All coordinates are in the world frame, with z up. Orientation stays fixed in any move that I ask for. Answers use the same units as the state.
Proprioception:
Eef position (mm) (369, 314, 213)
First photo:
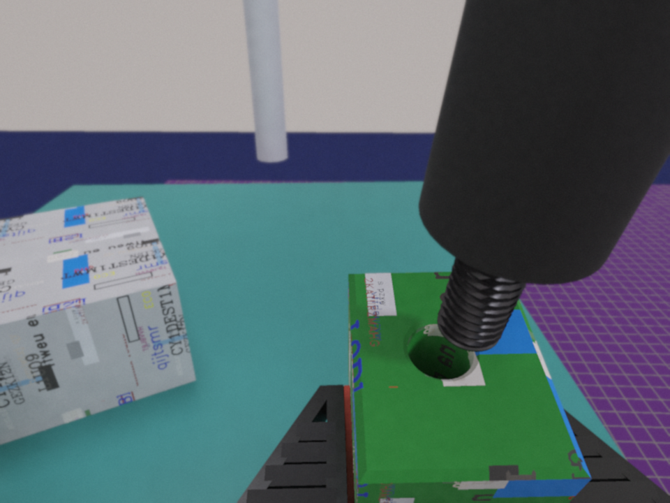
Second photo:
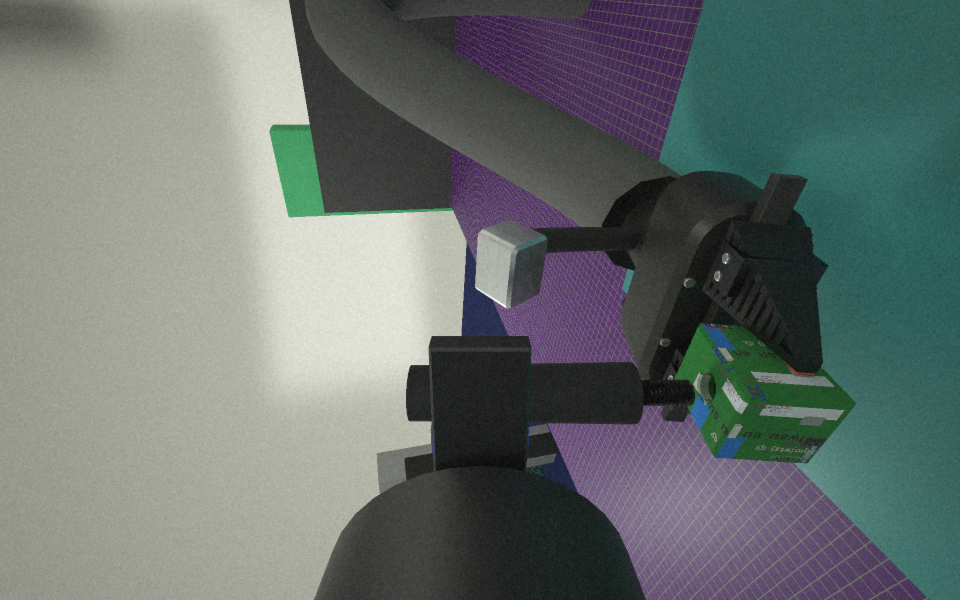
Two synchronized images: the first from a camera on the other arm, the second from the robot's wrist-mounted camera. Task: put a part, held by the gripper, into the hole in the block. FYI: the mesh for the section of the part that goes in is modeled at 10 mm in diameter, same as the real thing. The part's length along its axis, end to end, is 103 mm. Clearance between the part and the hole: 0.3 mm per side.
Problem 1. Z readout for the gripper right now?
213
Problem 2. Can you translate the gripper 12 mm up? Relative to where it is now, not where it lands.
(0, 0, 12)
